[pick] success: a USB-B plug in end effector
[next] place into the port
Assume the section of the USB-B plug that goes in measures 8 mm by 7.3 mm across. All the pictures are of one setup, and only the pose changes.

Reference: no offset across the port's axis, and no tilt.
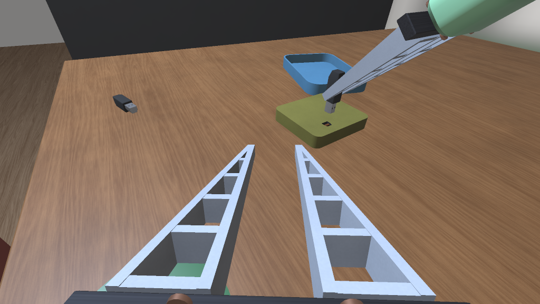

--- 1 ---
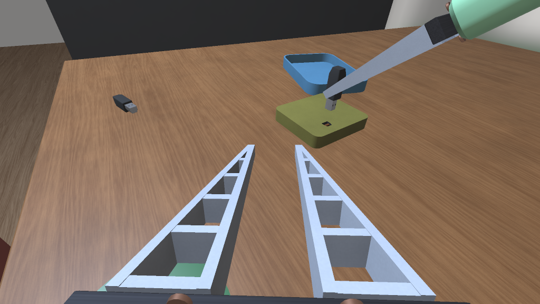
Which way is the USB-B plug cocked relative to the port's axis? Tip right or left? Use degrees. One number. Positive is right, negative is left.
0
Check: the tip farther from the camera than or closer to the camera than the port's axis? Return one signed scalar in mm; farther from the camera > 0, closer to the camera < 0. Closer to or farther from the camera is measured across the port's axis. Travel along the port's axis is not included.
0.0
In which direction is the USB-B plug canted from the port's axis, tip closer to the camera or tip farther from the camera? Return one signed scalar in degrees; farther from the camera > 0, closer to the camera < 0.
0

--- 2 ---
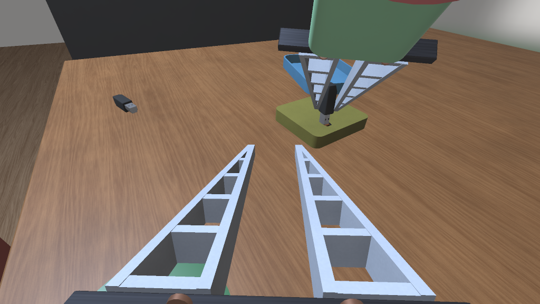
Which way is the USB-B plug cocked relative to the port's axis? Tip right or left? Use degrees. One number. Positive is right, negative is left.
3
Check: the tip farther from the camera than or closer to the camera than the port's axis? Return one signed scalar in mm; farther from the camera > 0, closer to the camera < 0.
-1.6
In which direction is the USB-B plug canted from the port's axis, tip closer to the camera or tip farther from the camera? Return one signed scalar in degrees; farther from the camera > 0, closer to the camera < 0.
-2

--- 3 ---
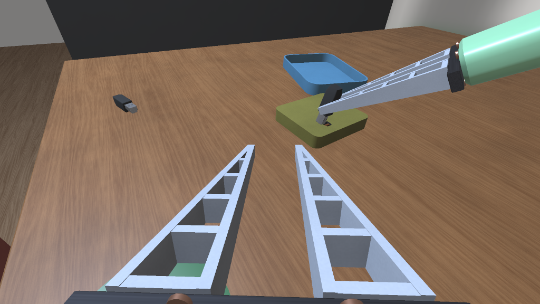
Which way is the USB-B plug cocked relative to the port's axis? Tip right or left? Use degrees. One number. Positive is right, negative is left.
-11
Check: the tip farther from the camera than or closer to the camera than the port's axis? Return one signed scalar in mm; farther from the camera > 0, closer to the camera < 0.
-3.5
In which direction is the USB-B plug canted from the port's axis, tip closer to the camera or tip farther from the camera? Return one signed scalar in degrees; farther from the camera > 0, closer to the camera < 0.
2

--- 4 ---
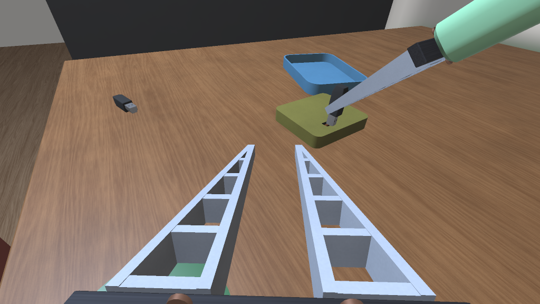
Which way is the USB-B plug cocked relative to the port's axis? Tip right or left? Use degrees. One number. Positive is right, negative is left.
-3
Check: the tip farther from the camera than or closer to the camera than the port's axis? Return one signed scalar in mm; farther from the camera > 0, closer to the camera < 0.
-1.6
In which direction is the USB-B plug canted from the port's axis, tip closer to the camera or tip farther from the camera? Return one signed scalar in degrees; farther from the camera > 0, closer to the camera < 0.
-2

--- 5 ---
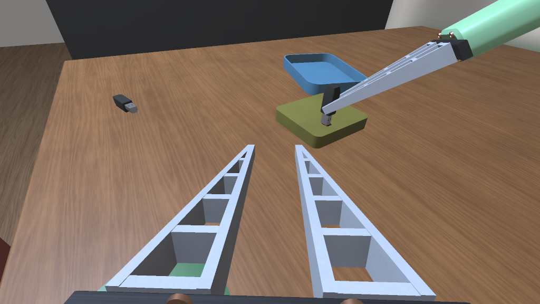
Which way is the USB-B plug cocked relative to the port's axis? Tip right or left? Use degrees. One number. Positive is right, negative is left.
0
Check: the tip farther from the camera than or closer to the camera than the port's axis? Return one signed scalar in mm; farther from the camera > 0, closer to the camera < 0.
1.4
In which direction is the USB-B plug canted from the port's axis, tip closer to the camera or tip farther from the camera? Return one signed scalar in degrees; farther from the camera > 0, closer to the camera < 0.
0

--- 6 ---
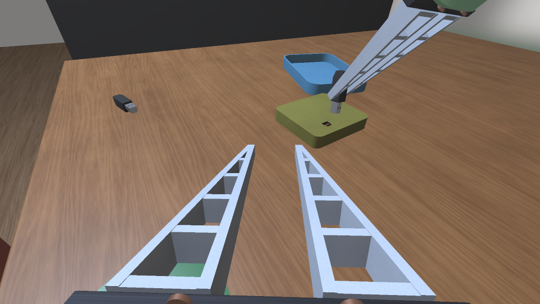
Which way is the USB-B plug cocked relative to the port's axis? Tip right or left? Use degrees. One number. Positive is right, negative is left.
4
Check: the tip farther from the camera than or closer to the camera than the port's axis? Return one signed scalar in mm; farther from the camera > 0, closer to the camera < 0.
6.2
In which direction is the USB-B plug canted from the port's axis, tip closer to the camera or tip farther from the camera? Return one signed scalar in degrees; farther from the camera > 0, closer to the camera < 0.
-11

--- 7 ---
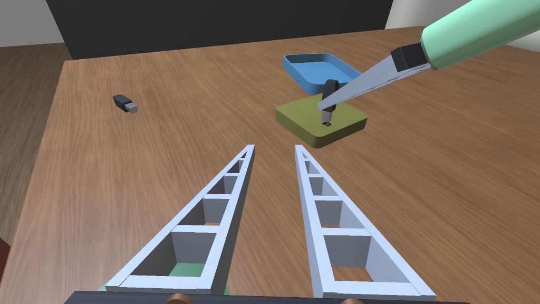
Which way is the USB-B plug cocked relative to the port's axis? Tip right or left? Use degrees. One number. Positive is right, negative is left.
3
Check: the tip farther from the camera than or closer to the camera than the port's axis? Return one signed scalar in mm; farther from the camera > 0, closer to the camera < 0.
-1.8
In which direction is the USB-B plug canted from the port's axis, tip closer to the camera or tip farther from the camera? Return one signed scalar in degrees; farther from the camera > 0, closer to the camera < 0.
-5
